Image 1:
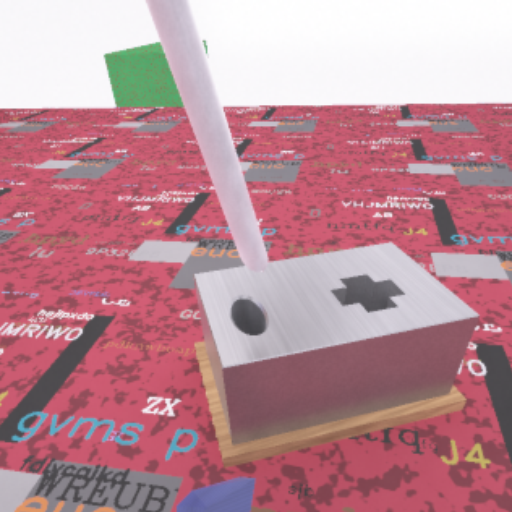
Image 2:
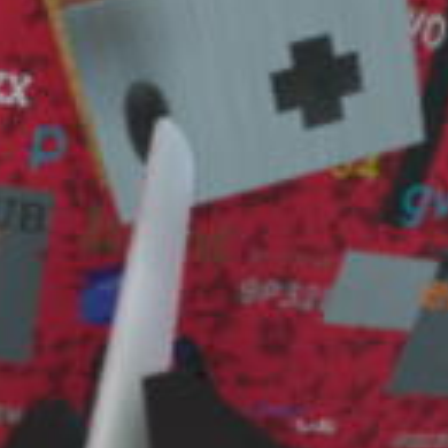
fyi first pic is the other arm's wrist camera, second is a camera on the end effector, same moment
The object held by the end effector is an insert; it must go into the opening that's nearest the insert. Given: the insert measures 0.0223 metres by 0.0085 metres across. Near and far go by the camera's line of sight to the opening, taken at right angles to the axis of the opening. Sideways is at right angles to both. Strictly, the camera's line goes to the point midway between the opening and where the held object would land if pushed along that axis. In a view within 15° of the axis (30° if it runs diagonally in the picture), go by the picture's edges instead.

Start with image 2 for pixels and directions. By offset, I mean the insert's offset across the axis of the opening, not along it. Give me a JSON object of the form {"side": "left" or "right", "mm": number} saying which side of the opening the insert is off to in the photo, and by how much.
{"side": "right", "mm": 3.1}

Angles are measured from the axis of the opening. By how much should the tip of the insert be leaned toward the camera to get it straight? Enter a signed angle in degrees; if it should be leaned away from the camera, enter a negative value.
-6°

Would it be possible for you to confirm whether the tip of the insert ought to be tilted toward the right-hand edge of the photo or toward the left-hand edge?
It ought to be tilted toward the left-hand edge.
